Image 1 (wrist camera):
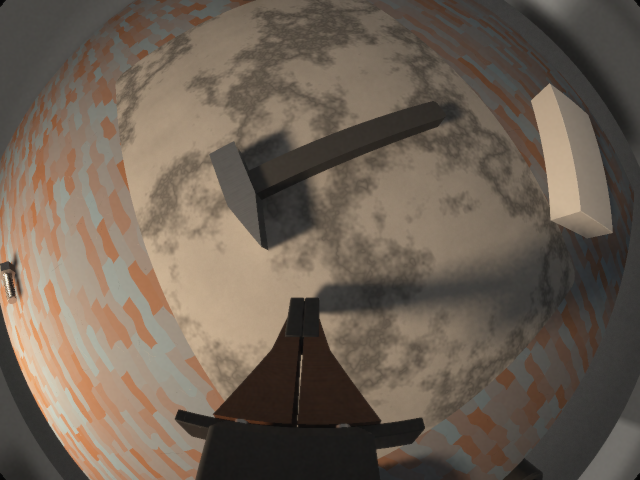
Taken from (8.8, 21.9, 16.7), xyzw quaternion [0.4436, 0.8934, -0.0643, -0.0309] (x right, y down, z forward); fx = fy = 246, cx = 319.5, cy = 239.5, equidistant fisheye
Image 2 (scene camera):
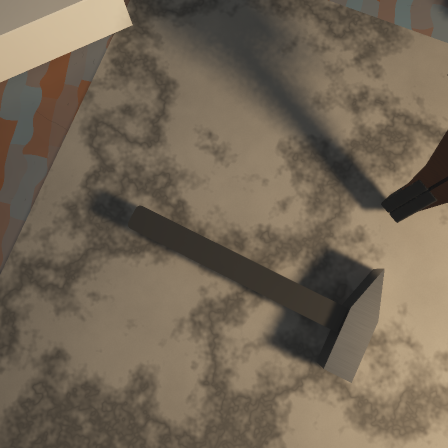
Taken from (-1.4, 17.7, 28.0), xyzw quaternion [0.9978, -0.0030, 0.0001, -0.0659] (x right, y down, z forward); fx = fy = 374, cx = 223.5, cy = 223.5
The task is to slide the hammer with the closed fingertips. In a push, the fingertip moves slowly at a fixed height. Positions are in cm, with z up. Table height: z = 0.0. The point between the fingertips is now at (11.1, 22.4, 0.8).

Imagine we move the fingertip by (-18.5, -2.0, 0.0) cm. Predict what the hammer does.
It slides, and turns counterclockwise by about 10° (seen from above).
